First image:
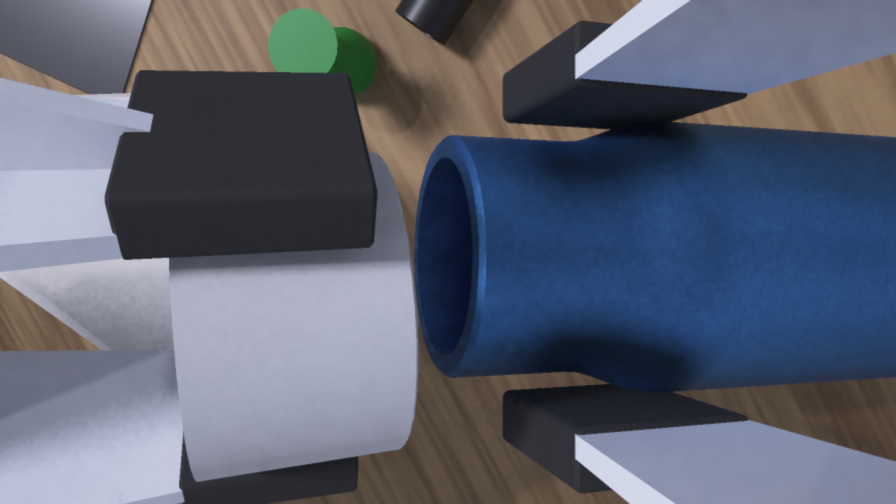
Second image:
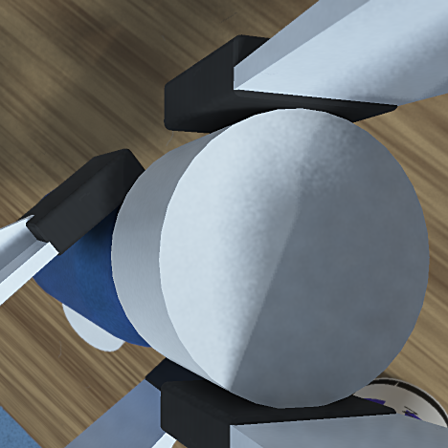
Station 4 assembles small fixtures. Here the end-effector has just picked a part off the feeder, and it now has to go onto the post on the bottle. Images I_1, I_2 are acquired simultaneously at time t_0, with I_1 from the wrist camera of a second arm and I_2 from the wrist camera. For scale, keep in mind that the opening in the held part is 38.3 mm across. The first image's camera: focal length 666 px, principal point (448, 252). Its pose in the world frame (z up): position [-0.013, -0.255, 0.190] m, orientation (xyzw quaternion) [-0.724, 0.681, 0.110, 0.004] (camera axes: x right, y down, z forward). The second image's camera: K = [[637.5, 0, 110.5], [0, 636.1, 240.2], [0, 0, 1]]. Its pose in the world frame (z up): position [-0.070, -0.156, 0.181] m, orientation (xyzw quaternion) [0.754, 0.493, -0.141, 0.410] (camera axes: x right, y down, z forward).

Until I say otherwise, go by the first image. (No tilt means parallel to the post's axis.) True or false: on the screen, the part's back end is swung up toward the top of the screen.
False

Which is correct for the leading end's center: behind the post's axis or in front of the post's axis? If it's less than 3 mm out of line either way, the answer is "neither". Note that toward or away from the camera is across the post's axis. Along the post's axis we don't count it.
neither

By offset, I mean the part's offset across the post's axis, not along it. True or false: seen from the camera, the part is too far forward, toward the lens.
True
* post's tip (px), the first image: (441, 256)
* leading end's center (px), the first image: (381, 299)
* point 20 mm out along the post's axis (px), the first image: (307, 256)
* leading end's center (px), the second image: (224, 255)
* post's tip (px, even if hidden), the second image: (223, 272)
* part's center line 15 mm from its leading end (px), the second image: (263, 256)
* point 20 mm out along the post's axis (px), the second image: (278, 283)
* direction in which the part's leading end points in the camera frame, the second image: [-0.25, 0.00, 0.97]
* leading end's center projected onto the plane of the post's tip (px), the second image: (201, 251)
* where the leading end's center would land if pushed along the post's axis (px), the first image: (443, 298)
